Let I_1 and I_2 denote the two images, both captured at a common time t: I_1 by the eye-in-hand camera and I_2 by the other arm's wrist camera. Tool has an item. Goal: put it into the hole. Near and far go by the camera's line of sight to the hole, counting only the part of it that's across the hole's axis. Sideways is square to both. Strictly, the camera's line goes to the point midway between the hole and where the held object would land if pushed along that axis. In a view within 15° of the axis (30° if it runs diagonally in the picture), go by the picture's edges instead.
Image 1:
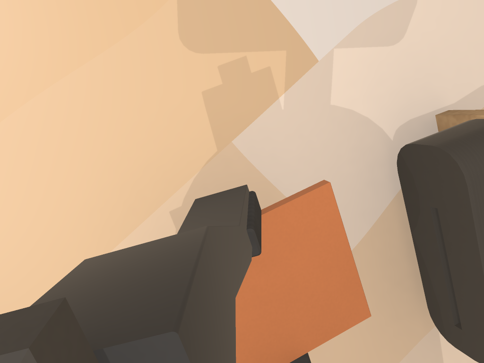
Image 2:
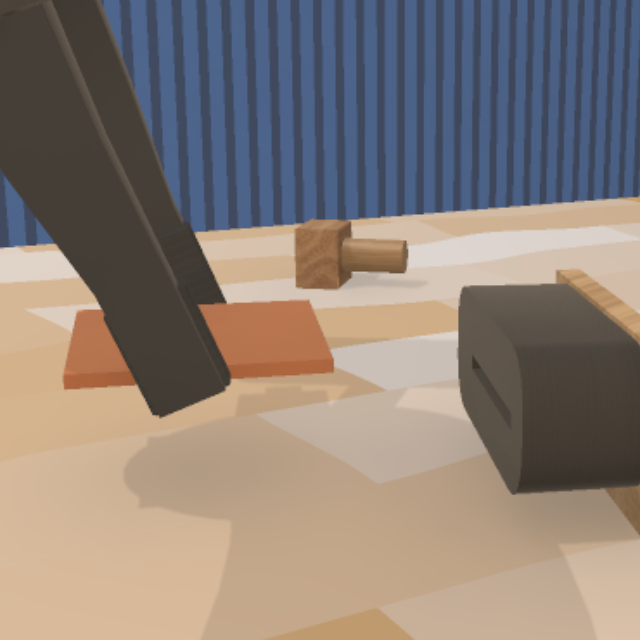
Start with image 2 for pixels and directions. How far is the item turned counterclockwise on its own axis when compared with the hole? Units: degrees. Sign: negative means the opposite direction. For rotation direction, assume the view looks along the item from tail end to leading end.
-4
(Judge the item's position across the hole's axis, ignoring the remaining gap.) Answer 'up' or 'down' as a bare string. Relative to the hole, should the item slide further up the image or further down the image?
down
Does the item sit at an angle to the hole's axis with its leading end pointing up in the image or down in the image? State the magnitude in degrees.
1° up
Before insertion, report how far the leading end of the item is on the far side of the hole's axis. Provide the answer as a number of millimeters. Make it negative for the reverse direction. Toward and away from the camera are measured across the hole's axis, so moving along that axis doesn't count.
21.5
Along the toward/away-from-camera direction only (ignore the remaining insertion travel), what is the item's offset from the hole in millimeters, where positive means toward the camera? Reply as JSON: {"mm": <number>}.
{"mm": -21.5}
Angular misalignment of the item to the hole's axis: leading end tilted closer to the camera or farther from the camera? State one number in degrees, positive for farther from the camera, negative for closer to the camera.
4
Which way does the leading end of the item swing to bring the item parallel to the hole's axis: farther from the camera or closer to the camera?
Closer
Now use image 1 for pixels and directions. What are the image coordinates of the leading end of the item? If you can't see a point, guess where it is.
(349, 250)
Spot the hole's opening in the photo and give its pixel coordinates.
(446, 269)
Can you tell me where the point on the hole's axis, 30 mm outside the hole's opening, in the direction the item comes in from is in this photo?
(369, 306)
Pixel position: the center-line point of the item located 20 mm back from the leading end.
(288, 282)
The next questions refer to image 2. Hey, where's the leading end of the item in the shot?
(320, 333)
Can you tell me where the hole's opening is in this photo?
(490, 389)
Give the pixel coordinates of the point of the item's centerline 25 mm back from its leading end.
(210, 339)
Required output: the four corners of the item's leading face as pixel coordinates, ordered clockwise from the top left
(309, 299), (333, 358), (334, 372), (309, 311)
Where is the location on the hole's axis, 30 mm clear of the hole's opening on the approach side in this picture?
(353, 395)
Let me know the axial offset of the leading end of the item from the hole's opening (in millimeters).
35.7
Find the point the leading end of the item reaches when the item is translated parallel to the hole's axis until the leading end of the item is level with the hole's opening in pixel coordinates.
(471, 328)
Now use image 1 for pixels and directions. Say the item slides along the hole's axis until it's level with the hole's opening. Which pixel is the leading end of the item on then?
(450, 206)
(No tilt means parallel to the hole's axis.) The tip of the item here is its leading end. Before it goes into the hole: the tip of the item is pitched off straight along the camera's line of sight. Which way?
Toward the lens
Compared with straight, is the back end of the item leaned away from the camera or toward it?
Away from the camera
